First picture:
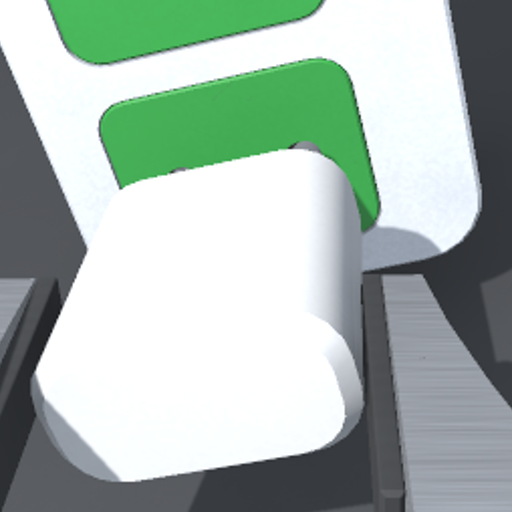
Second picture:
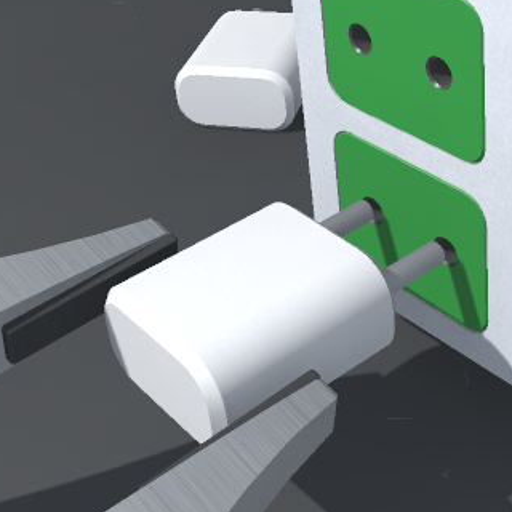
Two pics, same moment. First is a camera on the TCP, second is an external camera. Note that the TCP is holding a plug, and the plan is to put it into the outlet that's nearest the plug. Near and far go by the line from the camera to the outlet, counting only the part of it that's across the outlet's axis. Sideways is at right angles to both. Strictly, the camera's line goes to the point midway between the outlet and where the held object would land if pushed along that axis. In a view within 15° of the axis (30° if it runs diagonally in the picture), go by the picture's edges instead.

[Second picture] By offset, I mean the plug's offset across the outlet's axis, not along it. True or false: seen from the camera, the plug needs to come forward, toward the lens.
False
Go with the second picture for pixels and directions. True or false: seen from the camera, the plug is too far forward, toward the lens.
True
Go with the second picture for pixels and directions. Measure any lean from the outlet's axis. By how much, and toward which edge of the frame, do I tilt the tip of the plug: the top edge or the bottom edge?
1.8° toward the top edge
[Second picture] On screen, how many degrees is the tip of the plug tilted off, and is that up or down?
1.8°, down
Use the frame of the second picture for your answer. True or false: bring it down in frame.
True
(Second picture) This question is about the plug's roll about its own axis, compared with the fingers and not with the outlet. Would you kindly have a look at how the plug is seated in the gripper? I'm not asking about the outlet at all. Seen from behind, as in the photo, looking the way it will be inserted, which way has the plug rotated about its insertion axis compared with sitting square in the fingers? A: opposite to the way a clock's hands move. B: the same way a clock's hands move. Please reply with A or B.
A
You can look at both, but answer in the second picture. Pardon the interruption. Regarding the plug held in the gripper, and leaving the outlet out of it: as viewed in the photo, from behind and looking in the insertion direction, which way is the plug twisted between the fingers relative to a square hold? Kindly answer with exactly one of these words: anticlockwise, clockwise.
anticlockwise
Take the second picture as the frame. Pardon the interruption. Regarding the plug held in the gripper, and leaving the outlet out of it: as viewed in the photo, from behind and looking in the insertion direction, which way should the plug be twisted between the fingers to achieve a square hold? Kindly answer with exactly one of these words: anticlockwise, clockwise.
clockwise
